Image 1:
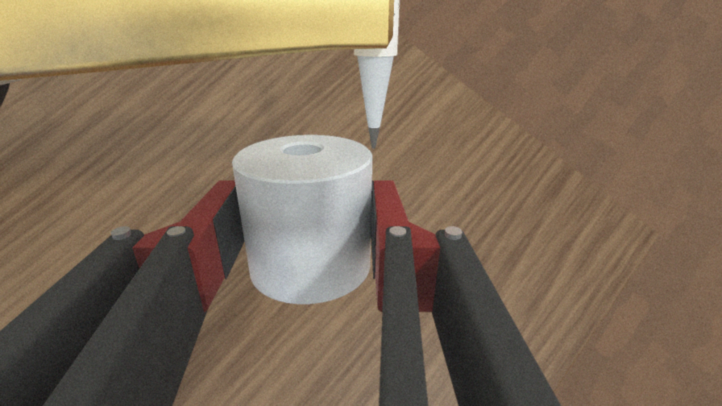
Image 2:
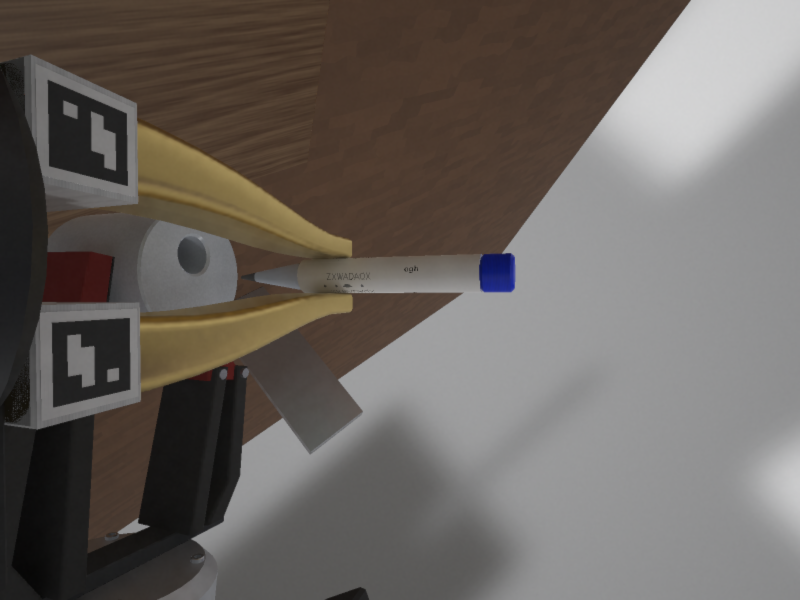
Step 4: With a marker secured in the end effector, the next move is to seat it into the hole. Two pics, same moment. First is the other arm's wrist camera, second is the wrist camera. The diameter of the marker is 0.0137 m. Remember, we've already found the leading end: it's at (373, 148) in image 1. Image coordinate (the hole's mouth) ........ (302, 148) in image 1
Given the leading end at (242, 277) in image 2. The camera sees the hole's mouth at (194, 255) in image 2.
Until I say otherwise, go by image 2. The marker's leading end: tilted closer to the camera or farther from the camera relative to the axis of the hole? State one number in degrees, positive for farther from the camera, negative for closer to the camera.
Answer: 0

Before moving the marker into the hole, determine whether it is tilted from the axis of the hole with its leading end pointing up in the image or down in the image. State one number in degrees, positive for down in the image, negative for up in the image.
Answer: 0

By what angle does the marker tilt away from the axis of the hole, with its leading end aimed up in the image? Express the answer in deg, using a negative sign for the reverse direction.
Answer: 0

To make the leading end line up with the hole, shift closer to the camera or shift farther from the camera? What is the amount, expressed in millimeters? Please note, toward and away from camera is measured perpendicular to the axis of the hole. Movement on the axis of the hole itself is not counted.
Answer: closer, 25 mm

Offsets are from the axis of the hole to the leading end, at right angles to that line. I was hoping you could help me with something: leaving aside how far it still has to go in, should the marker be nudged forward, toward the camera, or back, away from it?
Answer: forward

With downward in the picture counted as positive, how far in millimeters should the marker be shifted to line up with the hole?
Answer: -9 mm

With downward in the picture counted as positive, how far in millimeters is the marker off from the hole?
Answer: +9 mm

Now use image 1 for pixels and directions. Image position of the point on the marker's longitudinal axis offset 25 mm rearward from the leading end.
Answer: (375, 75)

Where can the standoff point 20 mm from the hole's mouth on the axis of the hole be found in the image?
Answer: (298, 92)

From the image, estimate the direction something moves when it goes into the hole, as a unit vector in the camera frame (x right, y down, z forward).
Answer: [0.00, 0.89, 0.45]

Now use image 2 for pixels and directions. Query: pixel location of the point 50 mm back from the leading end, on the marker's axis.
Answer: (348, 275)

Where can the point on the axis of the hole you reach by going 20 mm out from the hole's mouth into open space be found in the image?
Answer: (239, 253)

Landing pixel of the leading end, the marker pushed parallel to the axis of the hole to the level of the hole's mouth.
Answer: (239, 277)

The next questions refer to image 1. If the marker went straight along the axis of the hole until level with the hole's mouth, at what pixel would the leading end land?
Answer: (373, 151)
